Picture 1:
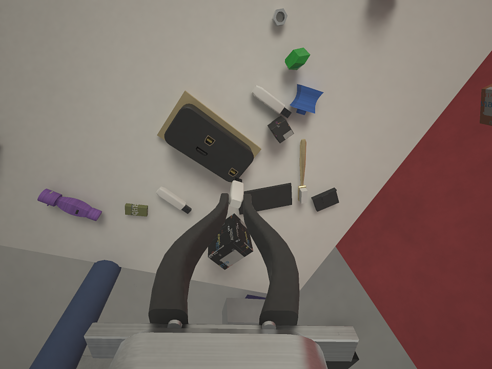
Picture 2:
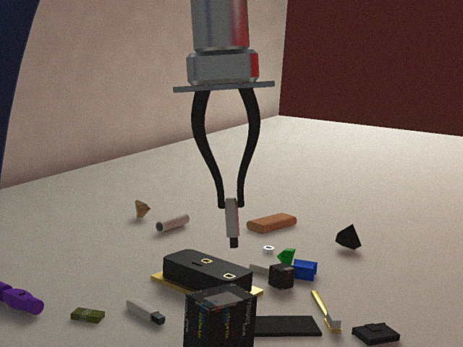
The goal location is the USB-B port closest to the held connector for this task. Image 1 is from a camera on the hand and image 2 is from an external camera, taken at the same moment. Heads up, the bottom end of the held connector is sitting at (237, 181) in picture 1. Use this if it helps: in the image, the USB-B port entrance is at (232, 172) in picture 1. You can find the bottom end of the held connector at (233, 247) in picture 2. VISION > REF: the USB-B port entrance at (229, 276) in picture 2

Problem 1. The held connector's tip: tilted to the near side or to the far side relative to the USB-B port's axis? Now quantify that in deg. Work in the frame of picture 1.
6° to the far side

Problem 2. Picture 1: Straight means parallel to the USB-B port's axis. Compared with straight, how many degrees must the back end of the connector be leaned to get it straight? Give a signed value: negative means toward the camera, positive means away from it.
+6°

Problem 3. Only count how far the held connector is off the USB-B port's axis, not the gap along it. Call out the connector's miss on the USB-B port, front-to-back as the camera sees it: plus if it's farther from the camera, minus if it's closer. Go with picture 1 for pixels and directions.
-3.3 mm

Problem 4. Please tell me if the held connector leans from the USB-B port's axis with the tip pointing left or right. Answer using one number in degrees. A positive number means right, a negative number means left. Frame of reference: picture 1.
+6

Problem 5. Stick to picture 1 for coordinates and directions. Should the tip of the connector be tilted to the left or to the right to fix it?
The tip should be tilted to the left.

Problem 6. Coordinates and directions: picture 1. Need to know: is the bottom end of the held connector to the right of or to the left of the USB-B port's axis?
right

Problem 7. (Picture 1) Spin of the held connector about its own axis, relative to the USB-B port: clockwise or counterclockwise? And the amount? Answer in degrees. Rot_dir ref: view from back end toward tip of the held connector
Hard to tell from this view: somewhere between 8° clockwise and 32° counterclockwise. A closer look or another angle would help.
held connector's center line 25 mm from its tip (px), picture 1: (236, 190)
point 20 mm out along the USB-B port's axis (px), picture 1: (234, 179)
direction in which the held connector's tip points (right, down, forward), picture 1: [0.00, -0.39, 0.92]
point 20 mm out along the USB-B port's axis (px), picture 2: (230, 258)
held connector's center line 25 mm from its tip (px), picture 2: (232, 224)
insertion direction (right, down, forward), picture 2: [-0.06, 0.97, 0.23]
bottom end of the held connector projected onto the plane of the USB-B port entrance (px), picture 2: (232, 274)
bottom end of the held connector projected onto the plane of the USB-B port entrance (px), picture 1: (235, 169)

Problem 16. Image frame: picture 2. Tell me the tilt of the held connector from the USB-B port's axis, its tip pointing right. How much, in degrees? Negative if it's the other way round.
+7

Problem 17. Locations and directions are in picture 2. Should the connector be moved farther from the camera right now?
No

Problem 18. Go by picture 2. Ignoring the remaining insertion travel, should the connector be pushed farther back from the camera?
No.
